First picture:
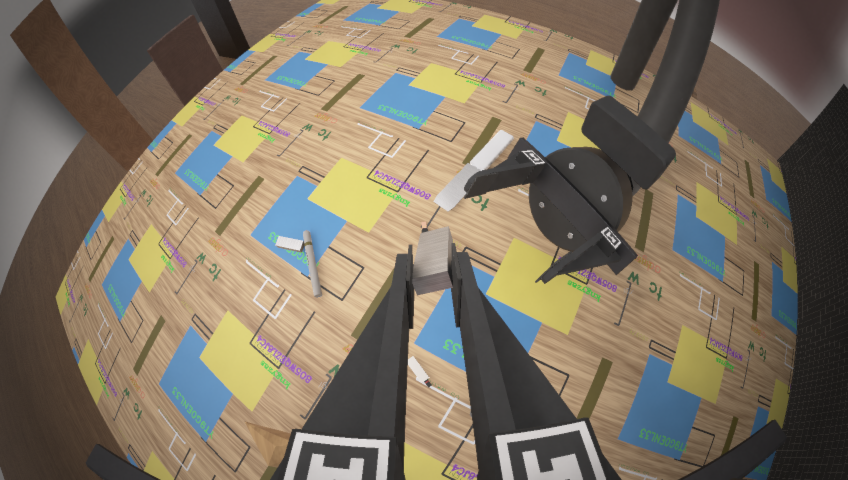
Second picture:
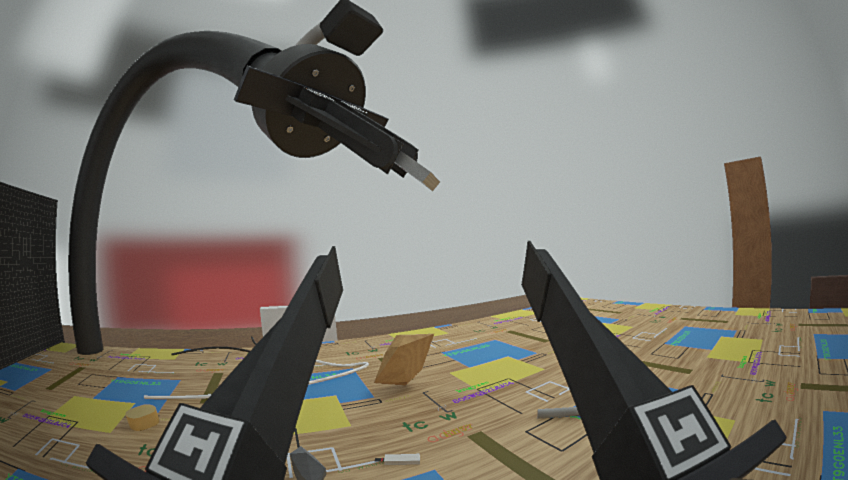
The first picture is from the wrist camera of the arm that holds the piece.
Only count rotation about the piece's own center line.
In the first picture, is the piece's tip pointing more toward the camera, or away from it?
Away
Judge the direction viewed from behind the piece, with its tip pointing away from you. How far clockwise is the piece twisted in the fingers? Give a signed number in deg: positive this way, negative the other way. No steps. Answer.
-16
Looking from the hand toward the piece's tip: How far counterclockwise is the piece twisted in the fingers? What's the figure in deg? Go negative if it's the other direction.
16
